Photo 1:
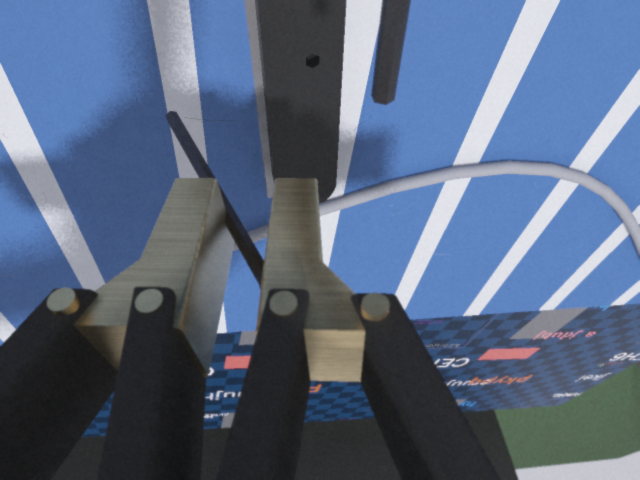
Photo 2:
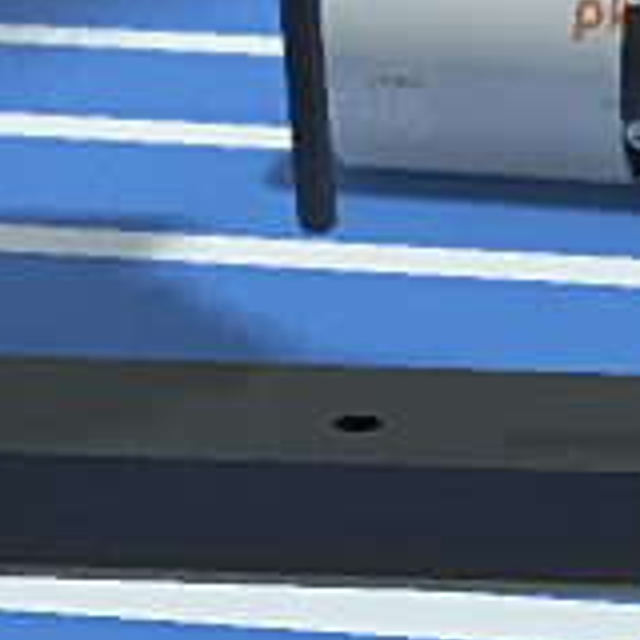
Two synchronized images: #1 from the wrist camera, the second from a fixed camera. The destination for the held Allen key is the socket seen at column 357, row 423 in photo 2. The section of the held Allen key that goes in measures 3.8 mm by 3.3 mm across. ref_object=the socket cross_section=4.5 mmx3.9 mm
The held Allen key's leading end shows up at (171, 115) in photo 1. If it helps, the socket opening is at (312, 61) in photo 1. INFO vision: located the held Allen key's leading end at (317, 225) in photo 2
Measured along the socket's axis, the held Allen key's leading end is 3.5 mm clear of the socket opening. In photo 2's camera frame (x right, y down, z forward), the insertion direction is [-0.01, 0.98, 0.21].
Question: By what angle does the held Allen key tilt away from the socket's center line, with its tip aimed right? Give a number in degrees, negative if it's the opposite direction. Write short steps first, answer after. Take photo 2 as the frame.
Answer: Tip at (317, 225)
20 mm back along its center line: (303, 49)
If it were straight, that would be at (315, 22)
The difference has a component of 12.3 px left
At about 10.84 px/mm, that's 12.3 / 10.84 = 1.1 mm
Its back end leans asin(1.1 / 20) = 3° that way, so its tip points right
So: +3
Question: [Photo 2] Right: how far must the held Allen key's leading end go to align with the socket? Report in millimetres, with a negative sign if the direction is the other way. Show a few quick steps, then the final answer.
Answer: Tip at (317, 225), socket at (357, 423)
Gap along the axis ≈ 3.5 mm
Pushed straight in, it lands at (318, 261)
Its miss has a component of 37.2 px left
Scale that way ≈ 11.22 px/mm
Offset = 37.2 / 11.22 = 3.3 mm
So: +3.3
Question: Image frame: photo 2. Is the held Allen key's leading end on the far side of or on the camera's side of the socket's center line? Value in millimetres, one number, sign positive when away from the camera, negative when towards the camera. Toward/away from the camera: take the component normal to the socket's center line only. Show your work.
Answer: Photo 2: tip at (317, 225), socket at (357, 423)
Photo 1: tip at (171, 115), socket at (312, 61)
Let g be the gap along the axis, d the offset away from photo 2's camera, and s the offset to the right in photo 2
s ≈ -3.3 mm
In photo 2 it looks 18.6 mm out along the axis: 0.93 g + 0.37 d = 18.6
In photo 1 it looks -42.0 mm across the axis (right is positive): -0.99 d + 0.13 s = -42.0
Solving: g = 3.3 mm, d = 42.0 mm
So: +42.0
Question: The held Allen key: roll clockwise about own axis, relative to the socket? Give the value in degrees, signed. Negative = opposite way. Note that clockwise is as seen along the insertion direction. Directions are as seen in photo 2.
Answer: -2
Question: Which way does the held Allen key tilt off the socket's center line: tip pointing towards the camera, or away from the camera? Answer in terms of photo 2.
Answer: away
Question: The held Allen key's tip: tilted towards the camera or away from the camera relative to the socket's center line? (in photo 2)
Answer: away
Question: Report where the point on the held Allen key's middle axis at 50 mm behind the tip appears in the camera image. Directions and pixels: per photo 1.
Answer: (243, 242)
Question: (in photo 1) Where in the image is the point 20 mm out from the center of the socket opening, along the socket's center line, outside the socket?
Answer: (327, 105)
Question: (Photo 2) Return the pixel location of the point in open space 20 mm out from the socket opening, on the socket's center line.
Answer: (355, 197)
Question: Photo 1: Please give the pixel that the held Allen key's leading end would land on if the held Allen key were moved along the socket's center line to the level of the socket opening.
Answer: (171, 107)
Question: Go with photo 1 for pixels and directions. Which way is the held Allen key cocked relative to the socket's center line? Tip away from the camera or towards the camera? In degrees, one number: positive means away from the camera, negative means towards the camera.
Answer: -1
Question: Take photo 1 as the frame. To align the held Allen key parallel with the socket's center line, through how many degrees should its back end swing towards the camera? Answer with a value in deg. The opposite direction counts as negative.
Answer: +1
